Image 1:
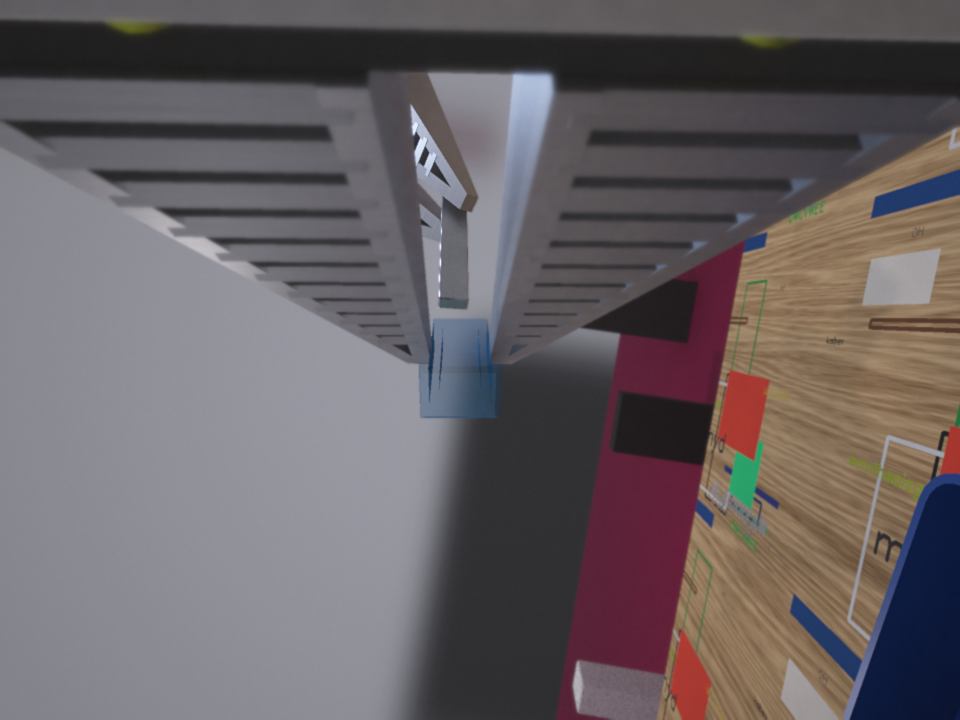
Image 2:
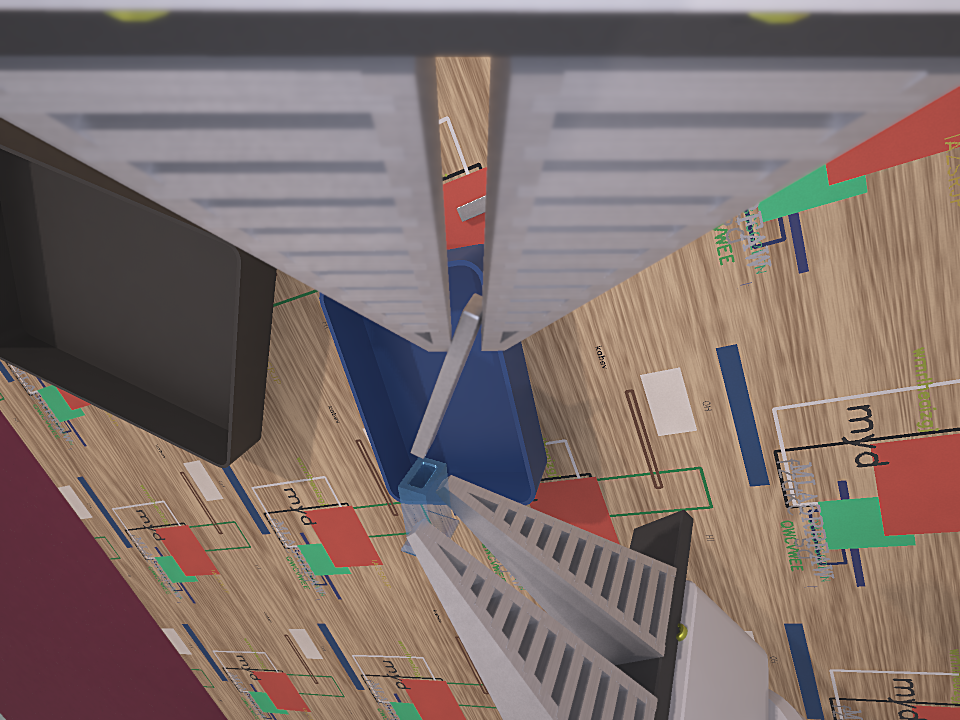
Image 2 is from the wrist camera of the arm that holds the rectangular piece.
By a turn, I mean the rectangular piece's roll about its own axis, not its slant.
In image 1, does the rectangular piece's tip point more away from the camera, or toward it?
Toward

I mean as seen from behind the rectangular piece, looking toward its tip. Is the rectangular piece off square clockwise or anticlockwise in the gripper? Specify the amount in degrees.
20 deg clockwise
